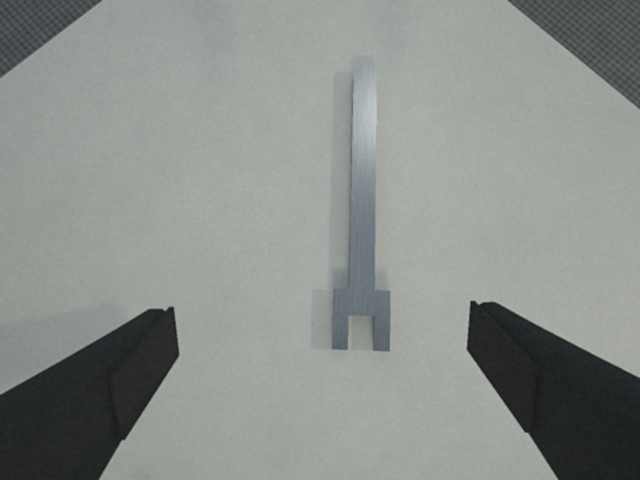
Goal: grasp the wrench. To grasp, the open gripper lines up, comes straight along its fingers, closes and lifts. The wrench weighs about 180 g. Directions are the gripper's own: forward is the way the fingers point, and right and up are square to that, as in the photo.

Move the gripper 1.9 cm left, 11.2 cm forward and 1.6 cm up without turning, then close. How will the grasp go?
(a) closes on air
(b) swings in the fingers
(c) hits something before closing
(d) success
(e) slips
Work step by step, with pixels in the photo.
Open fingertips: (208, 215) and (365, 212)
Their height above the table: 0.8 cm
Way in: a finger hits the wrench at (368, 227).
Answer: c
